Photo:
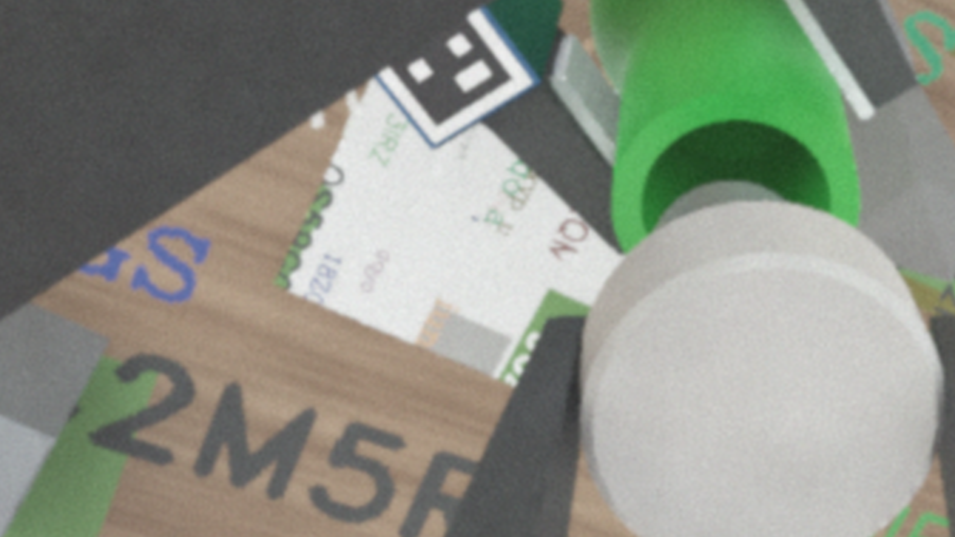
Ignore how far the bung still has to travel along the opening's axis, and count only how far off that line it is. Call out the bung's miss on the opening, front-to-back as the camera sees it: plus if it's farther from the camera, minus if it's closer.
-3.9 mm

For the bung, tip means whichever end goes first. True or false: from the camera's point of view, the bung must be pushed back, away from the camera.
True

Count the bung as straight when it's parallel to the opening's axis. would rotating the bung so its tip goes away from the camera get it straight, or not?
no

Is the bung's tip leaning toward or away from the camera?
It's leaning away from the camera.

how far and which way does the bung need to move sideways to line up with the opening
1.1 mm right

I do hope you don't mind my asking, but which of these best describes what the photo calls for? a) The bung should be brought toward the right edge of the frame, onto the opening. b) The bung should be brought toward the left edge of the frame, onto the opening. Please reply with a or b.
a

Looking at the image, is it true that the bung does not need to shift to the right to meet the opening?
No

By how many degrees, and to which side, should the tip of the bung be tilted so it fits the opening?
4° to the right

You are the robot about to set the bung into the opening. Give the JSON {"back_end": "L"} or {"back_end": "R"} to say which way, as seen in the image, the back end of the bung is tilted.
{"back_end": "R"}
